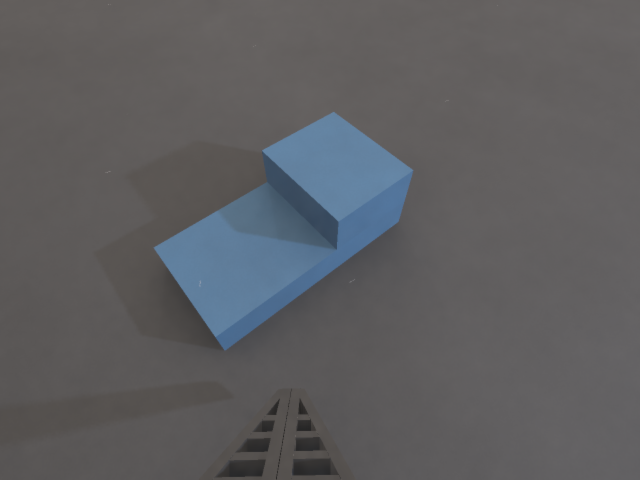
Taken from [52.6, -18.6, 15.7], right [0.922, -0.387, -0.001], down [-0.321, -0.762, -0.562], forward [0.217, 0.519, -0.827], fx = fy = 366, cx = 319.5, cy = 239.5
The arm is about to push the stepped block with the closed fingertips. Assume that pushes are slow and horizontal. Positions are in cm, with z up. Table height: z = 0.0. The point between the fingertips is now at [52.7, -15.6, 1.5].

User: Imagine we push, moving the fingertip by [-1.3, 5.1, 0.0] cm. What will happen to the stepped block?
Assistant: It slides, and turns clockwise by about 15° (seen from above).

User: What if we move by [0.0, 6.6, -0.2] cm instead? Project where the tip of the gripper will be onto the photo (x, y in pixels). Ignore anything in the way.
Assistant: [241, 255]
